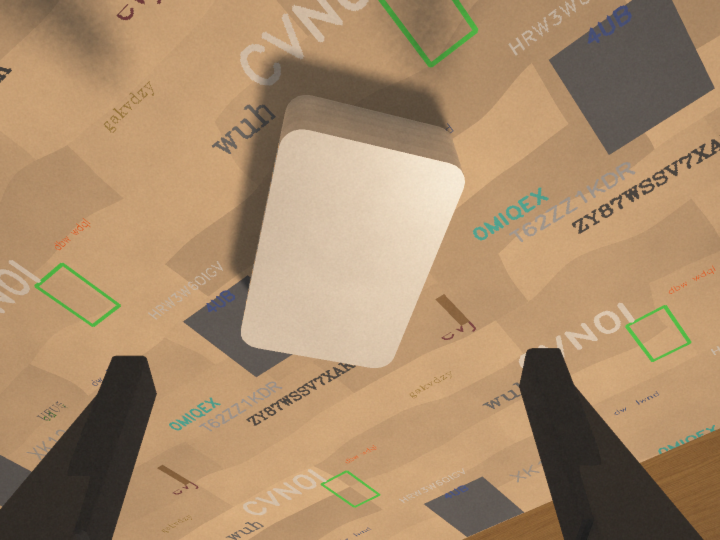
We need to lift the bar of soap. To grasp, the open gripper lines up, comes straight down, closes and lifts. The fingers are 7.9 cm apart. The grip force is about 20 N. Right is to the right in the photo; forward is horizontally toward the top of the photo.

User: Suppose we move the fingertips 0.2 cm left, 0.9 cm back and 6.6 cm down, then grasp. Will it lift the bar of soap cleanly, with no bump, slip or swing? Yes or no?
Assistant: Yes
